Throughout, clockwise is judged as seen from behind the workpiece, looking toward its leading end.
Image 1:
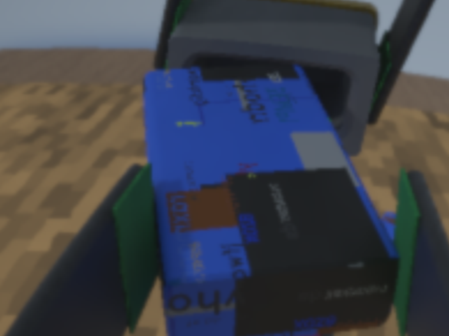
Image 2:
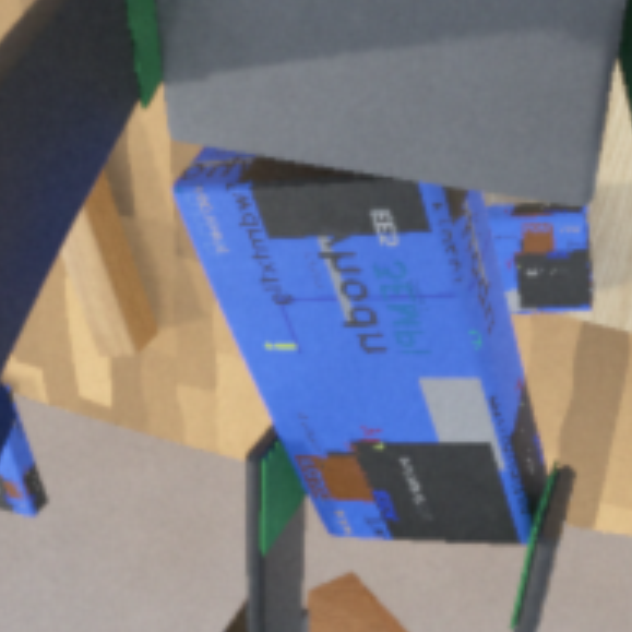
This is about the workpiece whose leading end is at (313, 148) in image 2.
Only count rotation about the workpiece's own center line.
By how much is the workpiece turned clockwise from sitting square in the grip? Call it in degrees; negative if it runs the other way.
5
